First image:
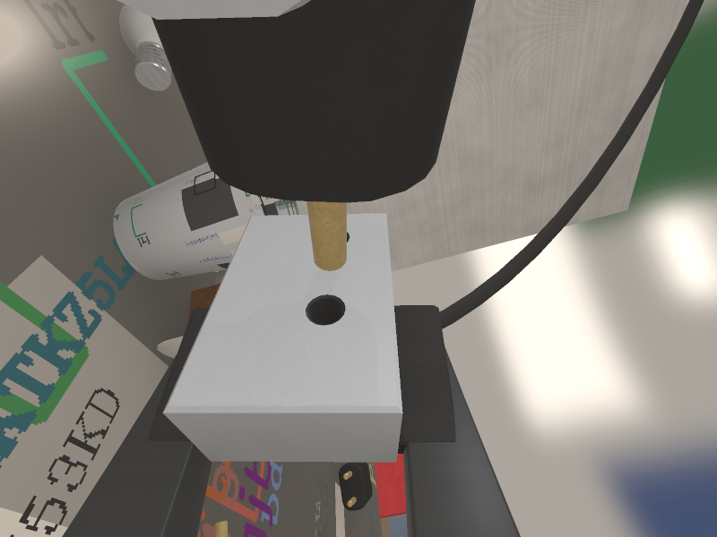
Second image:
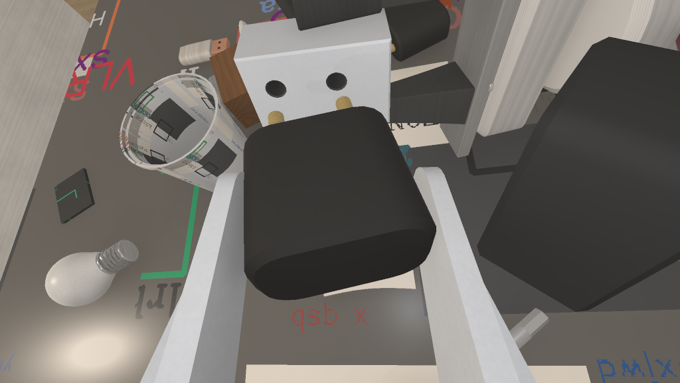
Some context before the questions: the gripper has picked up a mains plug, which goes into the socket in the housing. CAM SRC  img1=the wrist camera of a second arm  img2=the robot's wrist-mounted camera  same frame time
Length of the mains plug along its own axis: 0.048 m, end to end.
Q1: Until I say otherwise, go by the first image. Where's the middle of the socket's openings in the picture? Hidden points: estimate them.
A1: (330, 269)

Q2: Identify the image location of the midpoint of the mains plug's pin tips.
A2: (335, 211)

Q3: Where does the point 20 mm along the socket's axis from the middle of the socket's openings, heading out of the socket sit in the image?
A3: (317, 166)

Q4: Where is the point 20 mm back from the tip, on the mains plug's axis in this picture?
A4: (330, 67)

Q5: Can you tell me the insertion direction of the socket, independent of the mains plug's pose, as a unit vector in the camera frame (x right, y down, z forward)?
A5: [0.03, 0.73, 0.68]

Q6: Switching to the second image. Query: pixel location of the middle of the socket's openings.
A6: (306, 85)

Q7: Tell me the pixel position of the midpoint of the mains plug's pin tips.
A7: (309, 109)

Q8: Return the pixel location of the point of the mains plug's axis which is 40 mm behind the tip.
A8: (336, 229)

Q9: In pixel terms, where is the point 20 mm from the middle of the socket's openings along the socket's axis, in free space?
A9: (304, 131)

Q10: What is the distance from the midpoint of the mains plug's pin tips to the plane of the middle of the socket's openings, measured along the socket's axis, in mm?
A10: 13.7 mm

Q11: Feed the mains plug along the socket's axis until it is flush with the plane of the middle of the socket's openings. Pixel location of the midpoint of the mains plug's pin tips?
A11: (310, 78)

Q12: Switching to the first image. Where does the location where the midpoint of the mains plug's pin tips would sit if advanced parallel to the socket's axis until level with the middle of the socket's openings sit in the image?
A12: (341, 276)

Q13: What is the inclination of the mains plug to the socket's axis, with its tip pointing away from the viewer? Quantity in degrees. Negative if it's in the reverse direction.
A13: 10

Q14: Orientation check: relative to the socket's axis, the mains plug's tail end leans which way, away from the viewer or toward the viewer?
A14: toward

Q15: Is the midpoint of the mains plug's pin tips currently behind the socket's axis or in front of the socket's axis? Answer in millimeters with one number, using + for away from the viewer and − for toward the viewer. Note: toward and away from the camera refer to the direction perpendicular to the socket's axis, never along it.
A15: -2.1

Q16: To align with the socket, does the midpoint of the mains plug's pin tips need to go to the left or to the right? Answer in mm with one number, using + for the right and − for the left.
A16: -1.9

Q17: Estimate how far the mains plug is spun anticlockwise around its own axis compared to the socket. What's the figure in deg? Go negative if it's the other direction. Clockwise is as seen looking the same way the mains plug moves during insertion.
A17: -1

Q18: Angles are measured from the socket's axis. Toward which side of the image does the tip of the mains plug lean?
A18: Left

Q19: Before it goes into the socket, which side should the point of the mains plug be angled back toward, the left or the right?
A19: It should be angled back toward the right.

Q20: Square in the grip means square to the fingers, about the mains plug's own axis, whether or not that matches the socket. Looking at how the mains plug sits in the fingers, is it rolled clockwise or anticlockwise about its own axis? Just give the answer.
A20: anticlockwise

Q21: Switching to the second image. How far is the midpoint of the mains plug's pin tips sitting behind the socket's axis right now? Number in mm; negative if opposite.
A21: -2.6

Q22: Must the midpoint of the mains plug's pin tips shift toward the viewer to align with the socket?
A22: no
